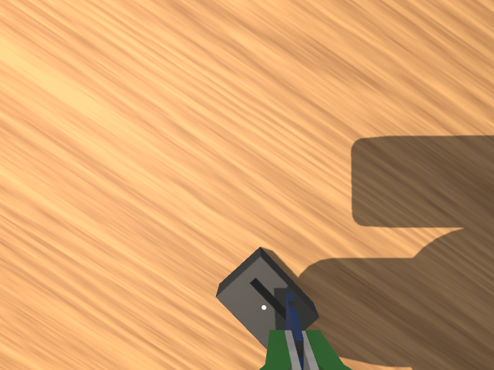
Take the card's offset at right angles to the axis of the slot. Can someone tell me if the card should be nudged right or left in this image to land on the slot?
It should be nudged left.
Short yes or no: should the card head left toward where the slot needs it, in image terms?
Yes
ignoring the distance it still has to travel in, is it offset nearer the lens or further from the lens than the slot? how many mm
nearer the lens, 4 mm
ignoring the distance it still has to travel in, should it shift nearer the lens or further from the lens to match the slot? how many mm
further from the lens, 4 mm
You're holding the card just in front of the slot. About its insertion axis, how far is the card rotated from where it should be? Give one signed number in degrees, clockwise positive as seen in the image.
+43°
